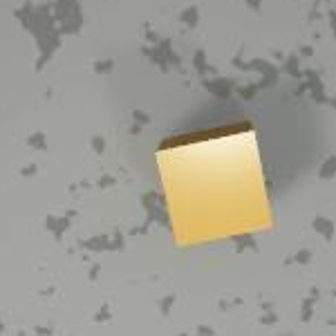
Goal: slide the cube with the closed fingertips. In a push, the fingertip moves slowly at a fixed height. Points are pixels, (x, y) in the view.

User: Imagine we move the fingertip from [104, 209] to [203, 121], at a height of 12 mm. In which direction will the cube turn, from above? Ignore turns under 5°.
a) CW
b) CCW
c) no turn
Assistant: a
